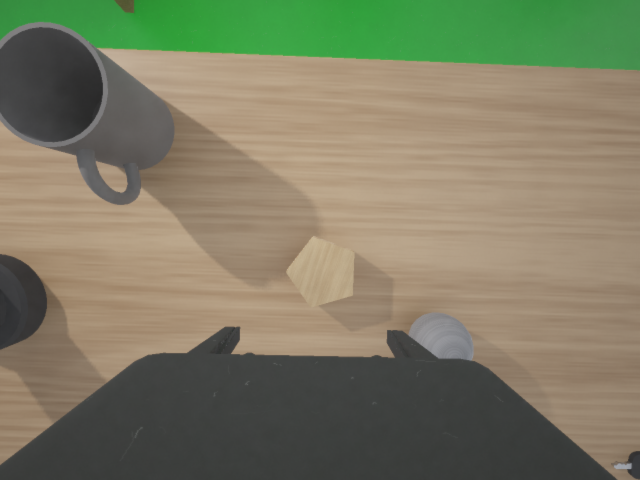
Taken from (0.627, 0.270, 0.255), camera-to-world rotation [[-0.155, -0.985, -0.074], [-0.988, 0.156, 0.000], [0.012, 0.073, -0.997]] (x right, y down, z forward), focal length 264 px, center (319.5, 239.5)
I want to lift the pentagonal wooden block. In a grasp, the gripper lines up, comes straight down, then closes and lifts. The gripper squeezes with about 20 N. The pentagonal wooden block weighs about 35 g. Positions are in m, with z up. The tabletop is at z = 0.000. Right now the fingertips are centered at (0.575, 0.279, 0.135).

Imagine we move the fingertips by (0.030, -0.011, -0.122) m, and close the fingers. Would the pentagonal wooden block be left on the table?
Yes

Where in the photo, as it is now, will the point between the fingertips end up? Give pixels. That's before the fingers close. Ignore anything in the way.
(322, 243)

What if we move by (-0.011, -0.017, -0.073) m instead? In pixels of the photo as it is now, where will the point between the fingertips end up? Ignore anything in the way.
(339, 302)

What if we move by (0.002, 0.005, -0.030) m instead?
(304, 310)

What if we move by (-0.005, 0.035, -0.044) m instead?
(261, 321)

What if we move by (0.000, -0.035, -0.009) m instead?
(383, 315)

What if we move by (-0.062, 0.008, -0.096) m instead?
(317, 357)

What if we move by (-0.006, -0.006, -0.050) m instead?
(325, 309)

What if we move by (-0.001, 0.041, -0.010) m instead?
(233, 340)
